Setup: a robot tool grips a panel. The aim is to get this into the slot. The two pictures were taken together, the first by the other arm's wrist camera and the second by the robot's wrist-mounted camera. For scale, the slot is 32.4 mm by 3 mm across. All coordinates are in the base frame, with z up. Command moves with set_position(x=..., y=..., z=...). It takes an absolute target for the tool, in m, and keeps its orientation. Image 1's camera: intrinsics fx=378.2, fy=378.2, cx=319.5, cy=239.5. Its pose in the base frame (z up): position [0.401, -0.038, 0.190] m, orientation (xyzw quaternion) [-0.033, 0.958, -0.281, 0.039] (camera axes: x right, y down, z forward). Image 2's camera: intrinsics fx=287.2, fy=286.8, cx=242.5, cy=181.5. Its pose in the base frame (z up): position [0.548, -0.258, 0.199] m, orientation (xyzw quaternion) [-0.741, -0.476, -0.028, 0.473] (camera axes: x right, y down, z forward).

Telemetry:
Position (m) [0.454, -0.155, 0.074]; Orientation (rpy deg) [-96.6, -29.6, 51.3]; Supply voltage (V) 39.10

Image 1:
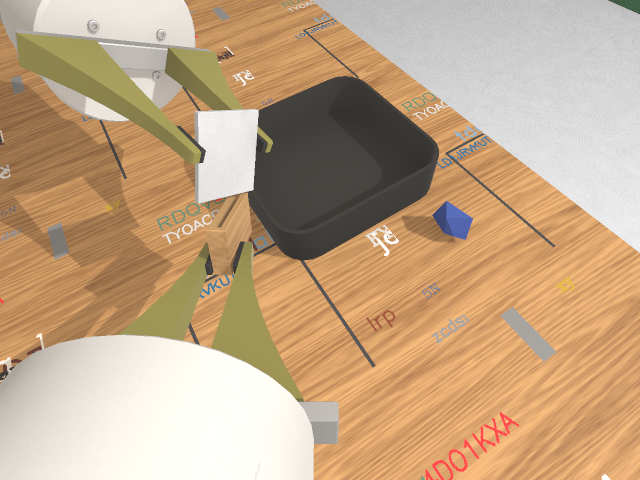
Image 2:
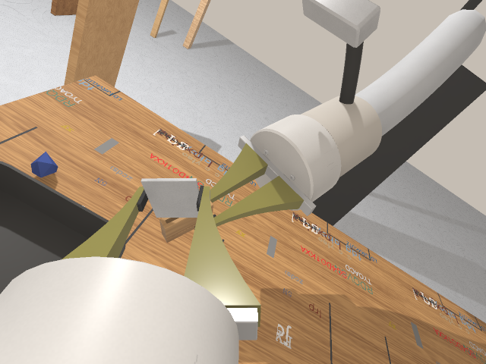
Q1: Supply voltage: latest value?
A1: 39.10 V
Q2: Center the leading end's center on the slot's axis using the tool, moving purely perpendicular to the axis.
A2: set_position(x=0.451, y=-0.149, z=0.077)
